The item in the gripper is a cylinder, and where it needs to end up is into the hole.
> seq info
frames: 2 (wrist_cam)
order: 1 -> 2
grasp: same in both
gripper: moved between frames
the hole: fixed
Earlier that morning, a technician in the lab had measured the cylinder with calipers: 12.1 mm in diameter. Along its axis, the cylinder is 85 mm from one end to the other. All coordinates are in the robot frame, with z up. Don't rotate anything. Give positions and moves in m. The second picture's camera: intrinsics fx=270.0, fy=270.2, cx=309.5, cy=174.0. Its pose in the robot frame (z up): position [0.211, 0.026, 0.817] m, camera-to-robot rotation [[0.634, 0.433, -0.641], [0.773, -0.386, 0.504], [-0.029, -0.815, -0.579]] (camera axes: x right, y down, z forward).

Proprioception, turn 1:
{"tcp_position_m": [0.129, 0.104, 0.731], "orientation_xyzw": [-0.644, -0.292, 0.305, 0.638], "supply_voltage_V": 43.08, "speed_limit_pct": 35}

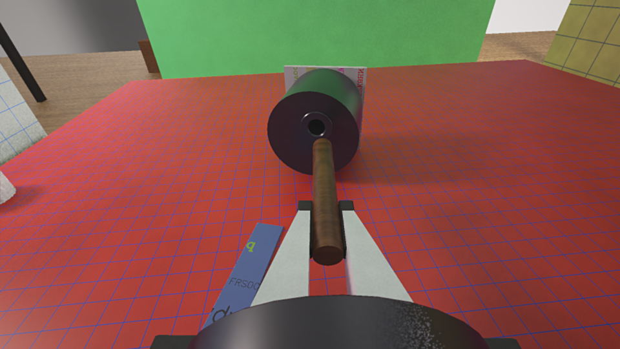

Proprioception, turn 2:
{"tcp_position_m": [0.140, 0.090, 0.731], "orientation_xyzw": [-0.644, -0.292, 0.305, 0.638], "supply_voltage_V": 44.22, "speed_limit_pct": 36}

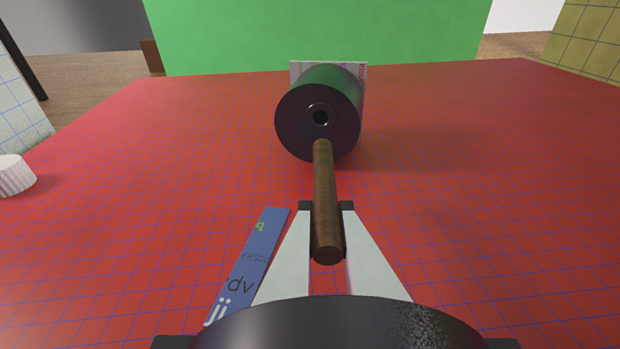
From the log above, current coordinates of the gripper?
[0.140, 0.090, 0.731]
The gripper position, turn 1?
[0.129, 0.104, 0.731]
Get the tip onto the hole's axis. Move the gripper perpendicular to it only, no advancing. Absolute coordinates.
[0.133, 0.085, 0.731]
